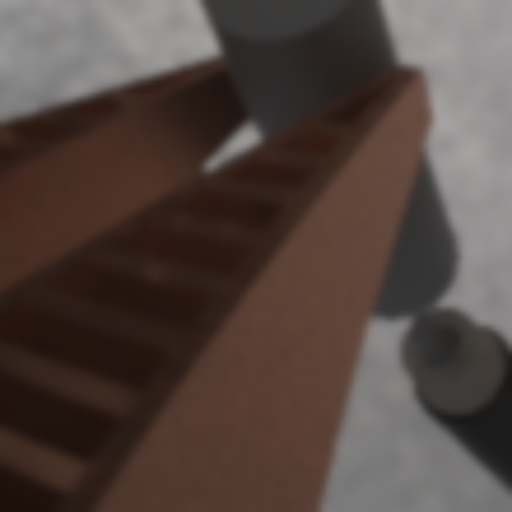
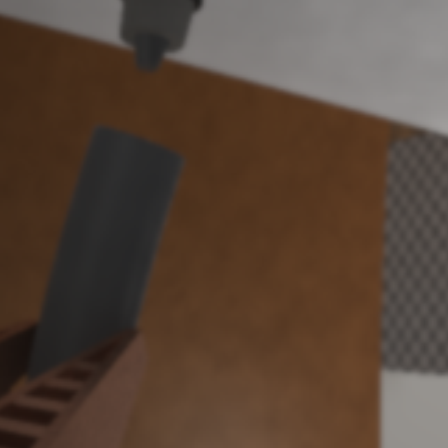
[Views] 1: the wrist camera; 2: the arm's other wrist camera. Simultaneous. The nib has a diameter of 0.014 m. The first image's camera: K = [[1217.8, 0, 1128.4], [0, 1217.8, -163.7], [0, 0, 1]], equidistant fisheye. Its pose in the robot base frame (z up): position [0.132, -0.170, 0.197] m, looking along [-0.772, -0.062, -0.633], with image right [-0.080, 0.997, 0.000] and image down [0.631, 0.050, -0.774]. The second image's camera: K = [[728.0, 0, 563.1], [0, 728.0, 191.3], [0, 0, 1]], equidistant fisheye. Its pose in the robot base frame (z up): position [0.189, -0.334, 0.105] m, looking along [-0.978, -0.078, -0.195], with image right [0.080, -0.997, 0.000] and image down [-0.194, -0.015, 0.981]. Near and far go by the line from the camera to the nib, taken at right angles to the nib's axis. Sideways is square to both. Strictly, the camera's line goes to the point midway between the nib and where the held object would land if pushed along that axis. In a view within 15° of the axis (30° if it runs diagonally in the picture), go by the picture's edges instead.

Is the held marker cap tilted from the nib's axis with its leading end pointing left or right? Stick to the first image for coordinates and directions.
Left
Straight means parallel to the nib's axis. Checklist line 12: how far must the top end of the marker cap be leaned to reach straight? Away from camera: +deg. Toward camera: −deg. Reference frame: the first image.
12°
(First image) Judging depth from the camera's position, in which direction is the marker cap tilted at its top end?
Toward the camera's position
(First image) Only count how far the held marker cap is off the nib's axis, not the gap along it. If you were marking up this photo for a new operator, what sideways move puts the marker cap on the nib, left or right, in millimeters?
Left, 3.1 mm
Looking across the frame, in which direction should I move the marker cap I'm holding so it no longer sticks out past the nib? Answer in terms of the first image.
To the left.
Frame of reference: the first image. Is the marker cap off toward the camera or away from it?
away
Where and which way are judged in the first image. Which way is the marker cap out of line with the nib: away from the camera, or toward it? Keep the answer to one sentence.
It is out of line away from the camera.
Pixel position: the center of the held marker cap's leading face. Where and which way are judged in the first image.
[394, 259]
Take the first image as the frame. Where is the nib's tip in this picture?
[422, 326]
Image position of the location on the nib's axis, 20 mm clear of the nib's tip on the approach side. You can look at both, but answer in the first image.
[355, 246]
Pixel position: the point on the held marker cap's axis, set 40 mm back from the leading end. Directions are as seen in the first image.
[316, 69]
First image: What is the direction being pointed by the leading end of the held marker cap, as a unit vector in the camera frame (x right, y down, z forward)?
[-0.25, 0.75, 0.62]
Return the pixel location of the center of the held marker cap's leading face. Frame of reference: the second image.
[140, 142]
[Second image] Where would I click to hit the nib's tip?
[146, 67]
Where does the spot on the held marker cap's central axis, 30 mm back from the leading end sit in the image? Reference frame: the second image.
[92, 304]
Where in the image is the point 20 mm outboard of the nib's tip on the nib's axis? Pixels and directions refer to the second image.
[131, 178]
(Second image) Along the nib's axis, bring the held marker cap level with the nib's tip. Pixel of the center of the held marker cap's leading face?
[150, 73]
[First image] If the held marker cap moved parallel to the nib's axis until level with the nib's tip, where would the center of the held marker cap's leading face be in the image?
[435, 309]
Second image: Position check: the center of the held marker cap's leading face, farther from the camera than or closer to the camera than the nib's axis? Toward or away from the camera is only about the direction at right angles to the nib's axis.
Farther
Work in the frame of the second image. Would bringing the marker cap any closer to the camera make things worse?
No
